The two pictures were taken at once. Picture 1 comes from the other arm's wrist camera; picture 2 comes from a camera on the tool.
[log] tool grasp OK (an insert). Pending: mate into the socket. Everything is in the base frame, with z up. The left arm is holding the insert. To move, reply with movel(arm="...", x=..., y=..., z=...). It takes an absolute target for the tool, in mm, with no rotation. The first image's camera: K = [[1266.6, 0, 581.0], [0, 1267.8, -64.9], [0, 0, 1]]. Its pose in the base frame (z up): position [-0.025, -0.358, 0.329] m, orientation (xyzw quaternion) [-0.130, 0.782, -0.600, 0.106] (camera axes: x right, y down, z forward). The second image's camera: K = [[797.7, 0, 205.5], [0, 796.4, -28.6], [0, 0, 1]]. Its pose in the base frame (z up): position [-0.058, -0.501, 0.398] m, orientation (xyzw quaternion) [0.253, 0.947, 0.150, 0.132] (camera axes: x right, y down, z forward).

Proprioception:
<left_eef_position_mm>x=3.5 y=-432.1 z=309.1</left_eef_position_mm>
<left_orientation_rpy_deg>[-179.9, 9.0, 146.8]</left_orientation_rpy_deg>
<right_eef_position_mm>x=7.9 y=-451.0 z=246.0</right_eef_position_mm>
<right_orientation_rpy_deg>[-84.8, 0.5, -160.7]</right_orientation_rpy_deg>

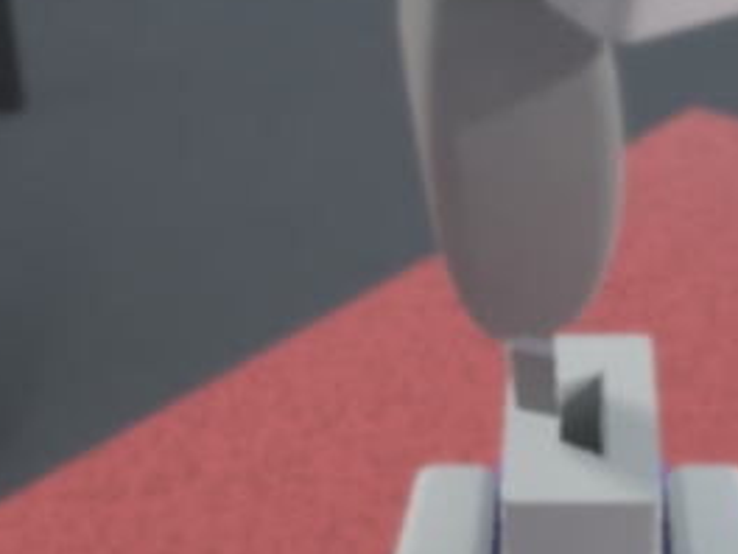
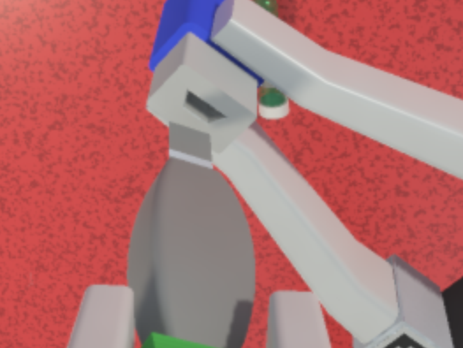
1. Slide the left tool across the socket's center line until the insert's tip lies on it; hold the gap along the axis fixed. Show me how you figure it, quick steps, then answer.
Now at x=3.5 y=-432.1 z=309.1
Move by x=-4.1 y=-1.2 z=-0.1
x: 3.5 - 4.1 = -0.6
y: -432.1 - 1.2 = -433.3
z: 309.1 - 0.1 = 309.0
Answer: movel(arm="left", x=-0.6, y=-433.3, z=309.0)

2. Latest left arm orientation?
[-179.9, 9.0, 146.8]
